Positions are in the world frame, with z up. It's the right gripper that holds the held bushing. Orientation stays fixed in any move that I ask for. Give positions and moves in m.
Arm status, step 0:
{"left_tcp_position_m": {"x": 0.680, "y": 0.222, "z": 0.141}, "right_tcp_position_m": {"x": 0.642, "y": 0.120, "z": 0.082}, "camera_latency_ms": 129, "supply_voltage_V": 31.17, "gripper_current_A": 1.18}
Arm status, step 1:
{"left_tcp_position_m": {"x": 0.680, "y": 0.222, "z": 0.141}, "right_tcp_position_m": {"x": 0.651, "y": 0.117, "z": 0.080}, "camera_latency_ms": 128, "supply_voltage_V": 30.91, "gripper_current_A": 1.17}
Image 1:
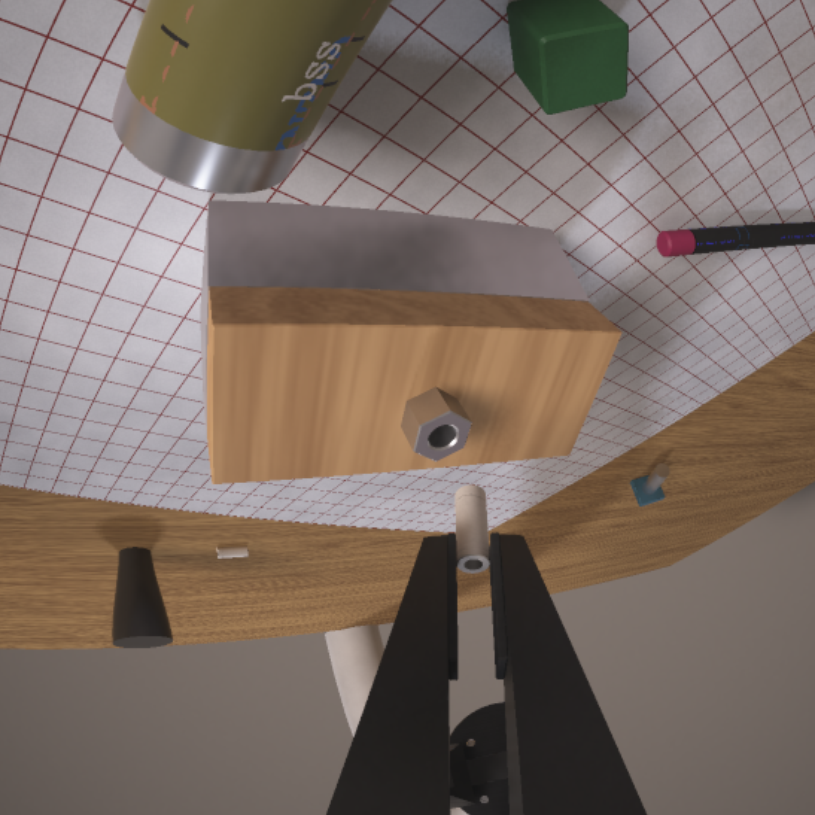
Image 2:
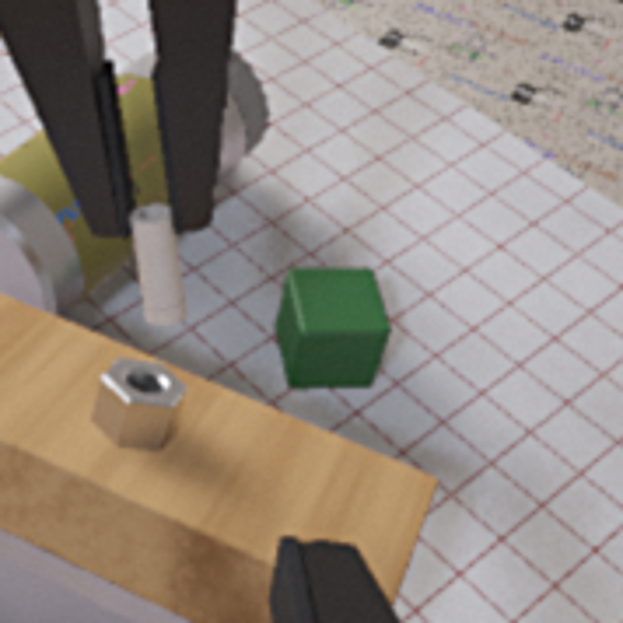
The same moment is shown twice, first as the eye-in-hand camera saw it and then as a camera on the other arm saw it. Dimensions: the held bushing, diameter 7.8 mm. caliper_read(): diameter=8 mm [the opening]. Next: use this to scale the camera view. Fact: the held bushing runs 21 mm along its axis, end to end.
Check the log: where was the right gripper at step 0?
{"x": 0.642, "y": 0.120, "z": 0.082}
